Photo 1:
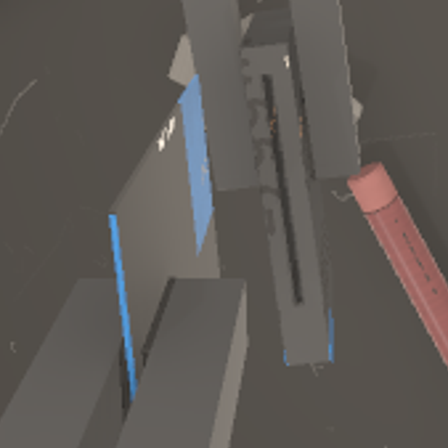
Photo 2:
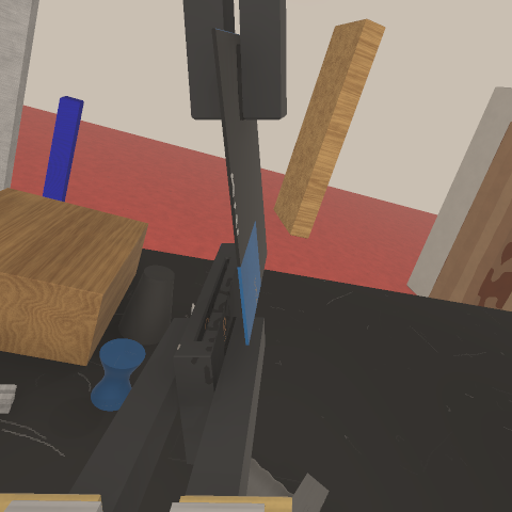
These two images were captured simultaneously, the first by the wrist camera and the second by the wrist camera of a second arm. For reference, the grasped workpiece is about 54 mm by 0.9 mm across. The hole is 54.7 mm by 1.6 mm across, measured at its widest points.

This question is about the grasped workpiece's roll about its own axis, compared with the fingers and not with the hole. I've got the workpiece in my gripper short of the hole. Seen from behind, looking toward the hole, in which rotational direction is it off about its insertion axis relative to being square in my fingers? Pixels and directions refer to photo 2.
Counter-clockwise
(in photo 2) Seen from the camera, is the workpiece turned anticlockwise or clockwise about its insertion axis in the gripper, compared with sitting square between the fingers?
Anticlockwise
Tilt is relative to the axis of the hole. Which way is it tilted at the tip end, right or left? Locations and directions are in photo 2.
right
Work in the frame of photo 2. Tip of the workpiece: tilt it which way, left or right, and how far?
2° to the left
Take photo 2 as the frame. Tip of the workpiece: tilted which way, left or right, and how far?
2° to the right
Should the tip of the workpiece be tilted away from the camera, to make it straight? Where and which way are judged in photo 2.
No
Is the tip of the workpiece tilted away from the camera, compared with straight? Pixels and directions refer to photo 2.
Yes
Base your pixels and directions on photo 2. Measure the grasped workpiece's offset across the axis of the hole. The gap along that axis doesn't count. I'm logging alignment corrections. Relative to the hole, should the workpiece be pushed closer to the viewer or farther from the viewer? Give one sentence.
It should be pushed farther from the viewer.
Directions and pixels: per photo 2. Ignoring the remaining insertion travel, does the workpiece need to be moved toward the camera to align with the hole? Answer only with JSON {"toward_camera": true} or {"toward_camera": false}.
{"toward_camera": false}
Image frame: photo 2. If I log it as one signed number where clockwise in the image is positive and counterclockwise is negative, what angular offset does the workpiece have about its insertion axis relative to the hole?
2°
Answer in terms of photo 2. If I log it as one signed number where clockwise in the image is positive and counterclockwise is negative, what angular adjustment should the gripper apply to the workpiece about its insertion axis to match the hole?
-2°
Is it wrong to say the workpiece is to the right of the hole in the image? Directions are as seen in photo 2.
No
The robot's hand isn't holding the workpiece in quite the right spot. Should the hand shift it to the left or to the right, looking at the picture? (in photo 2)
It should shift it to the left.
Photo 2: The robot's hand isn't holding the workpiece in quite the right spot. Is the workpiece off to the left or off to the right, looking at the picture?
It's off to the right.
